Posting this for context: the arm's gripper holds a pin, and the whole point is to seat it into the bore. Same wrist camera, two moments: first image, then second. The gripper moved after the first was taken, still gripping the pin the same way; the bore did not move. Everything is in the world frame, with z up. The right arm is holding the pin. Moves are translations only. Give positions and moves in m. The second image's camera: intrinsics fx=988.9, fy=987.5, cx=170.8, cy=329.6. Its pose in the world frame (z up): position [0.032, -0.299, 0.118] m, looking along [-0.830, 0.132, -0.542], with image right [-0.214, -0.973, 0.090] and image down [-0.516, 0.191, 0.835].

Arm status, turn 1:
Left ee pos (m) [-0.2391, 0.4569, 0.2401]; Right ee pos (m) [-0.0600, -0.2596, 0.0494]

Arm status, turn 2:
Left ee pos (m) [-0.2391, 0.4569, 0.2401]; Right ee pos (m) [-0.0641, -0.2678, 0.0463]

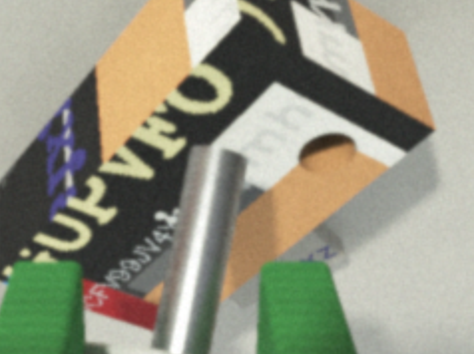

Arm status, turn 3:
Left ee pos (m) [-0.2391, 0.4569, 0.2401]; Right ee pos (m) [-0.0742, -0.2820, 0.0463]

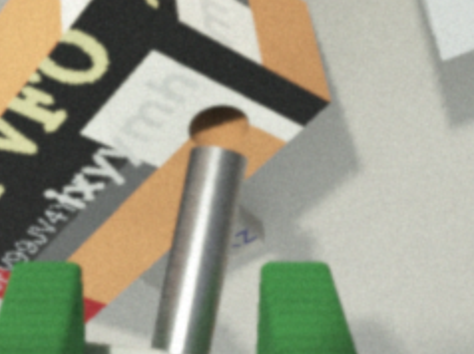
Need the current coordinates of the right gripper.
[-0.0742, -0.2820, 0.0463]

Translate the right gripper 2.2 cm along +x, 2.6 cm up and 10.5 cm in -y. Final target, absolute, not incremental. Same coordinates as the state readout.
[-0.0522, -0.3870, 0.0723]
